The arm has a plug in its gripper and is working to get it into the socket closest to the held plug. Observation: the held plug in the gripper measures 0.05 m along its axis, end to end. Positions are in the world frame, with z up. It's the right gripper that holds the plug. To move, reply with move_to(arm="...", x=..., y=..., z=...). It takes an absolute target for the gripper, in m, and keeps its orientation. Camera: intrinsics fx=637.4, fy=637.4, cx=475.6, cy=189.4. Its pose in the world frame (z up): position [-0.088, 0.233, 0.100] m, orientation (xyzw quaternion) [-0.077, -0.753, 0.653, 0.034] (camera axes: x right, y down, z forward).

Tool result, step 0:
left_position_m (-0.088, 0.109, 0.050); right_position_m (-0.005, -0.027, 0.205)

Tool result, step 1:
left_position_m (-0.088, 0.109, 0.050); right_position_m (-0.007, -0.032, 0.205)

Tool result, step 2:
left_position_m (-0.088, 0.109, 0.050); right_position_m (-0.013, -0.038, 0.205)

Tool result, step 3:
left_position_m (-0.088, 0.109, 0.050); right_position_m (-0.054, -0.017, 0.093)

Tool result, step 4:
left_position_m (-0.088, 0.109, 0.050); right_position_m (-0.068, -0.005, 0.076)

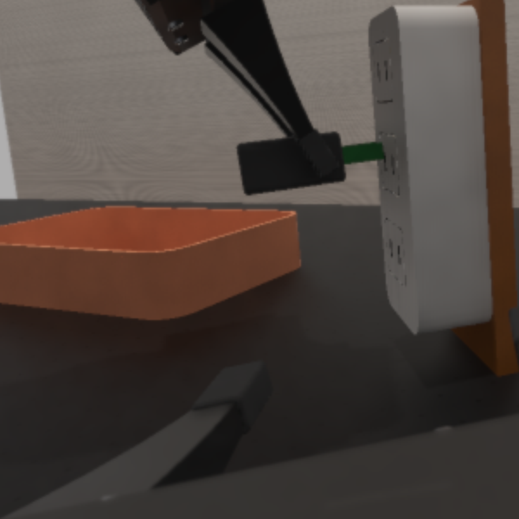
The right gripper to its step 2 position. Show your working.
Now at (-0.068, -0.005, 0.076)
Move by (0.055, -0.033, 0.129)
x: -0.068 + 0.055 = -0.013
y: -0.005 - 0.033 = -0.038
z: 0.076 + 0.129 = 0.205
=> move_to(arm="right", x=-0.013, y=-0.038, z=0.205)
